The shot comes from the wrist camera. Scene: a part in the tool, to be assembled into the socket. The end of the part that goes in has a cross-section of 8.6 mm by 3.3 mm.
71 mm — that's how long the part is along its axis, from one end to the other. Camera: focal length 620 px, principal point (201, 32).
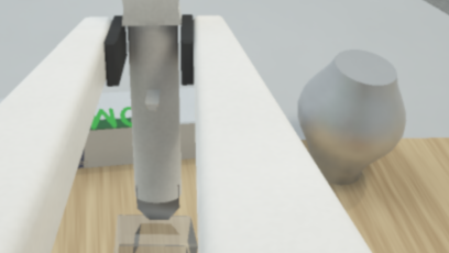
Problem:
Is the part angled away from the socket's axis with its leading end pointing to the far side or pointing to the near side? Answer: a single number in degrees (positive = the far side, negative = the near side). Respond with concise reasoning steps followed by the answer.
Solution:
If it were straight, the part would be seen about 56° from end-on
It's seen about 55° from end-on
Its back end leans 56 - 55 = 1° to the near side, so its leading end points to the far side
Final answer: 1
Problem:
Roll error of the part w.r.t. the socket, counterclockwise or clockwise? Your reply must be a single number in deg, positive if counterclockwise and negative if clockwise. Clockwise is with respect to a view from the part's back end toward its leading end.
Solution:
-8
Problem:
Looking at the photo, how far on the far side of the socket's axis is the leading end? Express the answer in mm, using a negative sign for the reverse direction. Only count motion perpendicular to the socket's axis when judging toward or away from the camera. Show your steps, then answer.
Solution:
Leading end at (159, 217), socket at (156, 228)
Gap along the axis ≈ 1.9 mm
Pushed straight in, it lands at (158, 225)
Its miss has a component of 3.2 px to the far side
Scale that way ≈ 2.91 px/mm
Offset = 3.2 / 2.91 = 1.1 mm
Final answer: 1.1
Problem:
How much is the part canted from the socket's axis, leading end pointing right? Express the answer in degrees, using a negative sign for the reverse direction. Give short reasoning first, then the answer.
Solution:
Leading end at (159, 217)
30 mm back along its center line: (154, 83)
If it were straight, that would be at (175, 83)
The difference has a component of 20.6 px left
At about 5.22 px/mm, that's 20.6 / 5.22 = 3.9 mm
Its back end leans asin(3.9 / 30) = 7° that way, so its leading end points right
Final answer: 7
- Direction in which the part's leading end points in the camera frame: [0.01, 0.95, 0.31]
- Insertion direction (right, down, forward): [-0.12, 0.95, 0.30]
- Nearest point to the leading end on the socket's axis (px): (157, 220)
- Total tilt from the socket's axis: 8°
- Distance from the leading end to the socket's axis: 1.1 mm
